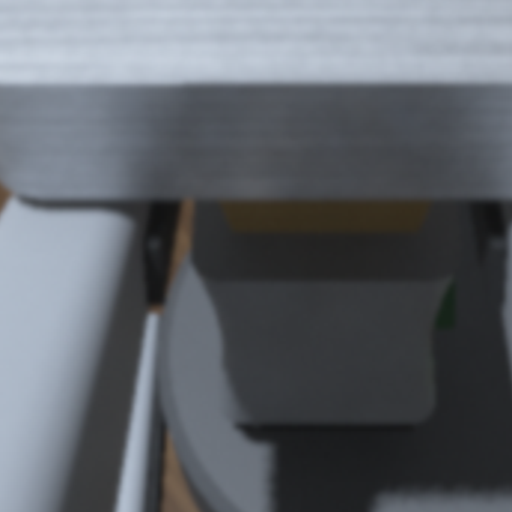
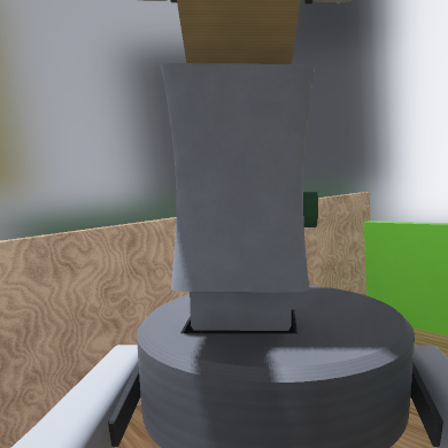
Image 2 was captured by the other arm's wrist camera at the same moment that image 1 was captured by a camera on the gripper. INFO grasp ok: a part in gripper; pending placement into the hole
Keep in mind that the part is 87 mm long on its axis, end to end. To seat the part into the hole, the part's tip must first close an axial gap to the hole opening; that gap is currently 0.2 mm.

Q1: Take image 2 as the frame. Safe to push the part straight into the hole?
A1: Yes. It's lined up and straight, so slide it straight in.
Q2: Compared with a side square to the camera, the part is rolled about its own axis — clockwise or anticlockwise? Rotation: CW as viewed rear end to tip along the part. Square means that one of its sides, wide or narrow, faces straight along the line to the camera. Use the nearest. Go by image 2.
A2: Clockwise
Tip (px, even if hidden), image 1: (326, 373)
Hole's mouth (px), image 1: (323, 367)
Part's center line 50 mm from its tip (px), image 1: (325, 147)
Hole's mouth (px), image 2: (241, 320)
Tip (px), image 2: (243, 320)
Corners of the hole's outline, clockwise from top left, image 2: (194, 310), (292, 310), (295, 333), (182, 333)
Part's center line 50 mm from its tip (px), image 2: (240, 22)
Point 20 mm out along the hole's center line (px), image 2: (239, 212)
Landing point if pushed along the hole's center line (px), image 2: (243, 322)
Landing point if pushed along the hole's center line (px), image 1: (326, 374)
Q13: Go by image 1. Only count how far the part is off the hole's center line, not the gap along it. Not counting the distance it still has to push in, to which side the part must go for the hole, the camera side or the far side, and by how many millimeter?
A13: To the far side, 0.7 mm.
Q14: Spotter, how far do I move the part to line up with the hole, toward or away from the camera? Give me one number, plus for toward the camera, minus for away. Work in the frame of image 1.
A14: -0.7 mm
